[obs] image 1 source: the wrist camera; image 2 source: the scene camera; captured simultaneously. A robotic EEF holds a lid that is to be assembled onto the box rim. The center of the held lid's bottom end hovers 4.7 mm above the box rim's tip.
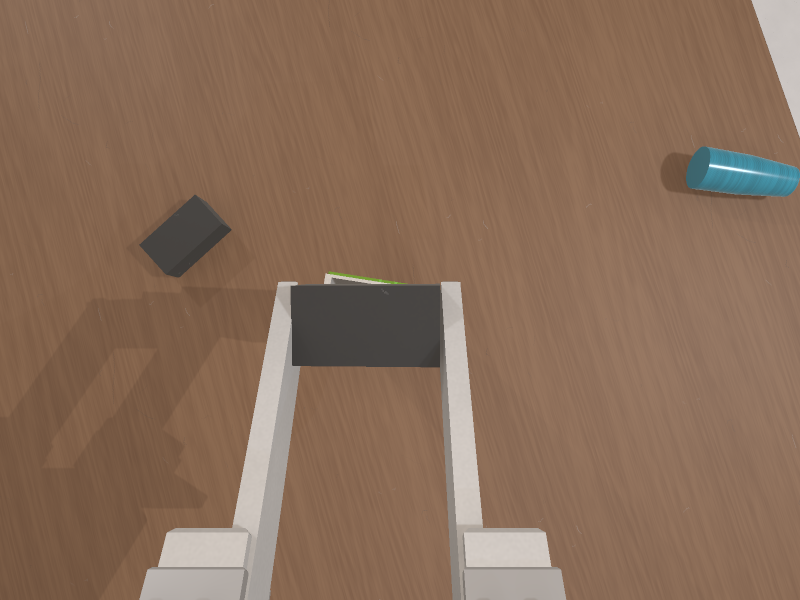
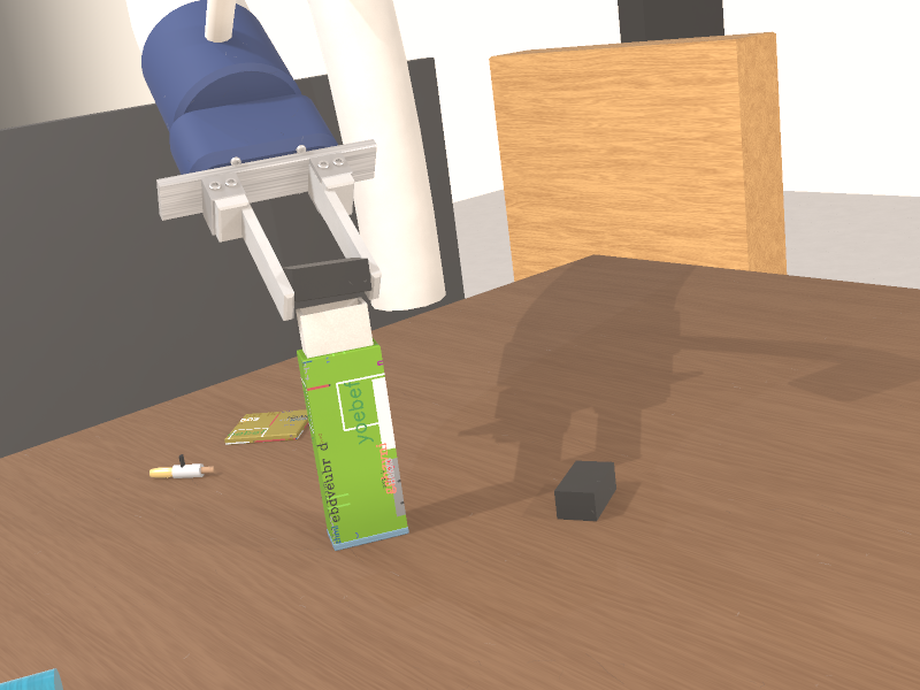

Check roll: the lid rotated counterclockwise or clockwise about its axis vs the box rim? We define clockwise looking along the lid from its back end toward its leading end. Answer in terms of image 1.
Counterclockwise
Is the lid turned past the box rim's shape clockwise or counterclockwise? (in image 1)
counterclockwise
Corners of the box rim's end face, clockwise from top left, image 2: (295, 309), (360, 297), (367, 303), (300, 316)
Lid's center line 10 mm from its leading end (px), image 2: (325, 273)
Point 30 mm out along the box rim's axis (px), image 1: (368, 300)
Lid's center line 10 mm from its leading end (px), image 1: (367, 324)
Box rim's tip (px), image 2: (331, 306)
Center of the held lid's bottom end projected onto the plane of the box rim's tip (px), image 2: (329, 304)
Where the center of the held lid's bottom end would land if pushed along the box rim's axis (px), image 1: (373, 320)
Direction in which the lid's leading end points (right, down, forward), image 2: [0.11, 0.98, 0.15]
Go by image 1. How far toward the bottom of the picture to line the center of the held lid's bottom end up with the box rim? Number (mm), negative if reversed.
-3.8
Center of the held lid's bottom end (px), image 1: (372, 320)
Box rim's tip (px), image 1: (375, 307)
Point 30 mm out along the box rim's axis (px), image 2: (320, 243)
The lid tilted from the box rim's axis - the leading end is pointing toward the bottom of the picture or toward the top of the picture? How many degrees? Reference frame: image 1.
Up, 6.8 deg
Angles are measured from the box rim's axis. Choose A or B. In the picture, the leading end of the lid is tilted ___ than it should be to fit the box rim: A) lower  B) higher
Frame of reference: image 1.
B
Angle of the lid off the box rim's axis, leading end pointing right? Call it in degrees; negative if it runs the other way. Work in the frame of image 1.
3.9
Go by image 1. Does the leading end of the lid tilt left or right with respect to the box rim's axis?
Right
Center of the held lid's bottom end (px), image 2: (328, 295)
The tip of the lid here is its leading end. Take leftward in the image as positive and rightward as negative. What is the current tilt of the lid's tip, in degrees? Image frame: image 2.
1.8°
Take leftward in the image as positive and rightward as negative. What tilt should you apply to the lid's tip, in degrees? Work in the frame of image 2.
-1.8°
